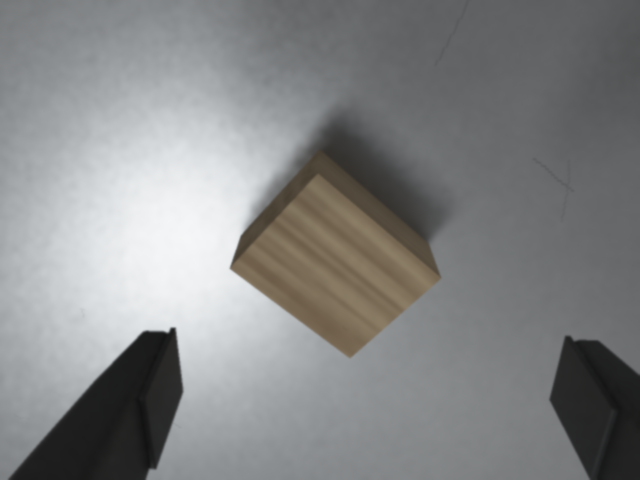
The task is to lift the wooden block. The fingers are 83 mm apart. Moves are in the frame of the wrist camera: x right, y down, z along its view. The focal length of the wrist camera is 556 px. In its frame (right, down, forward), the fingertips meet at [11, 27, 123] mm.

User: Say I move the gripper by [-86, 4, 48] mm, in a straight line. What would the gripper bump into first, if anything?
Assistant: Nothing

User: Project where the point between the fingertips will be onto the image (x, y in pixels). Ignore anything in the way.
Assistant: [73, 341]
